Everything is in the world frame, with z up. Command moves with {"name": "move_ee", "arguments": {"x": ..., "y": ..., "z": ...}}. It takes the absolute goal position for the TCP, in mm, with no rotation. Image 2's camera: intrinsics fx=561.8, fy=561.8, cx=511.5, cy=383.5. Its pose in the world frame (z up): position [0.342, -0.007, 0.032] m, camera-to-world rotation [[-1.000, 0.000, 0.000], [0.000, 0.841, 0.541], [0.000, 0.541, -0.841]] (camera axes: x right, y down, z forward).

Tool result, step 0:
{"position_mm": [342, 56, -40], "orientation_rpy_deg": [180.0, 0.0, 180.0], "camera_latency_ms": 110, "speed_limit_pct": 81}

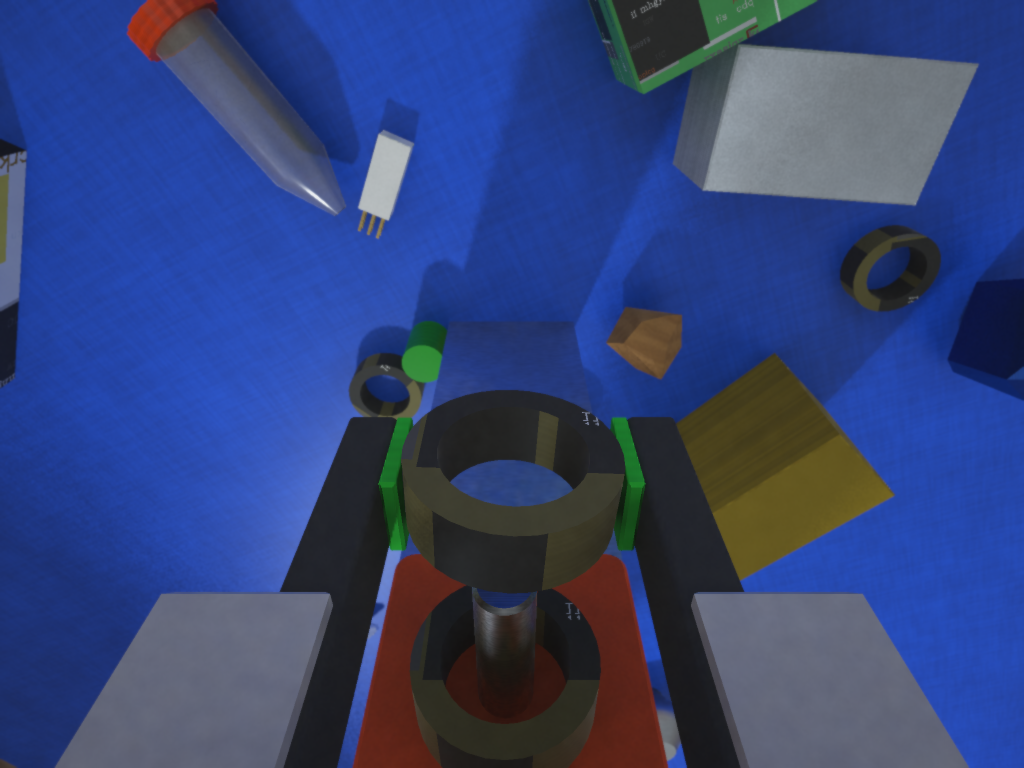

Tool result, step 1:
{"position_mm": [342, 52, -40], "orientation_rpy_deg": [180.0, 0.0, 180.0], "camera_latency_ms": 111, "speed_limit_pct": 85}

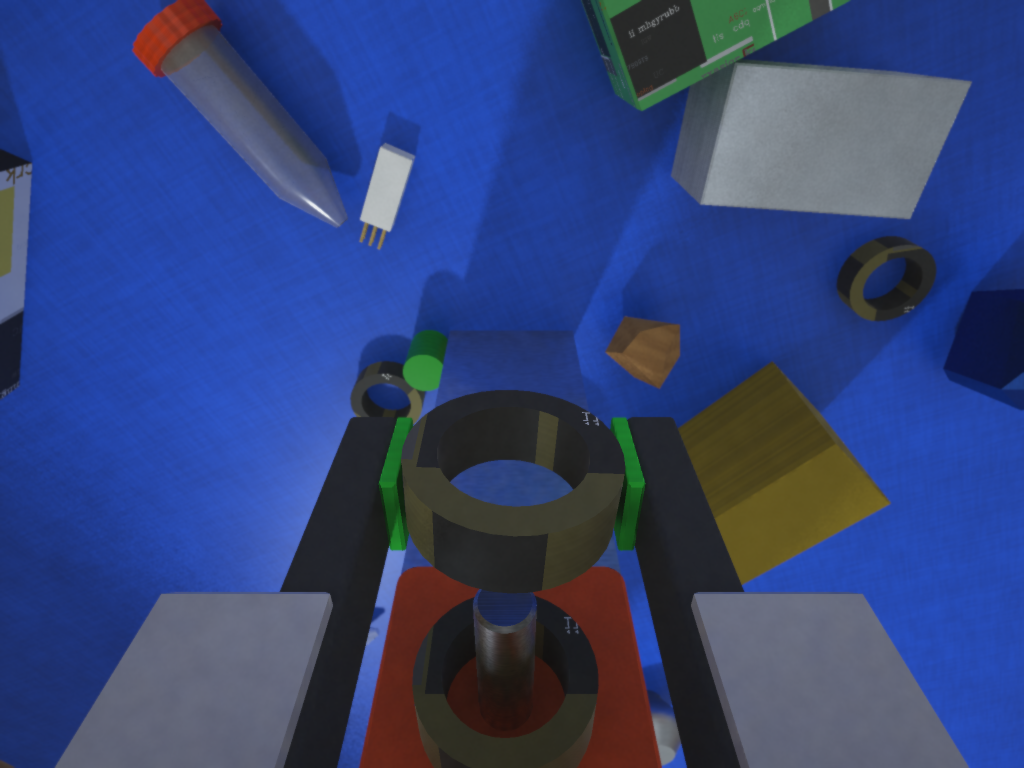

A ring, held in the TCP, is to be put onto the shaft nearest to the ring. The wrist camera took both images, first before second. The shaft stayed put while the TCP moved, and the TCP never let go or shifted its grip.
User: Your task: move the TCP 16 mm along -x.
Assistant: {"name": "move_ee", "arguments": {"x": 326, "y": 52, "z": -40}}

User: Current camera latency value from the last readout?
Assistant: 111 ms

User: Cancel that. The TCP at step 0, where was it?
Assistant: [342, 56, -40]

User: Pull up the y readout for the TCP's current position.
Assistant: 52
